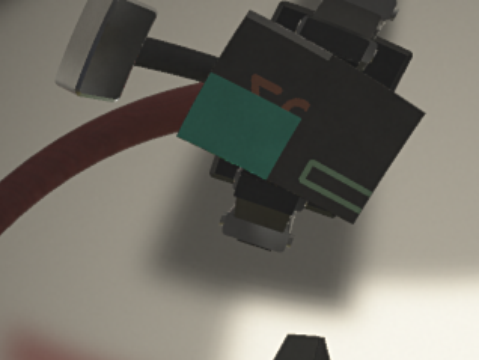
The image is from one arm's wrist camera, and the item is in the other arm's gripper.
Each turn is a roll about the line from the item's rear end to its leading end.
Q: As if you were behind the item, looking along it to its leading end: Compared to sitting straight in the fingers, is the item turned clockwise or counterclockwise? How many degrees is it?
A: 9° counterclockwise
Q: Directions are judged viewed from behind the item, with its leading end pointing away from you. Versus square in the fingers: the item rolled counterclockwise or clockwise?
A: counterclockwise
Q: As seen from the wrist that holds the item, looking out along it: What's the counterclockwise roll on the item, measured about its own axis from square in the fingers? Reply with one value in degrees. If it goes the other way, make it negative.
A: +9
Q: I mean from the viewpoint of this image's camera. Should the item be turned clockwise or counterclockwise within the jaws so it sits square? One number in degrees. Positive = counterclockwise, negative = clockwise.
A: +9
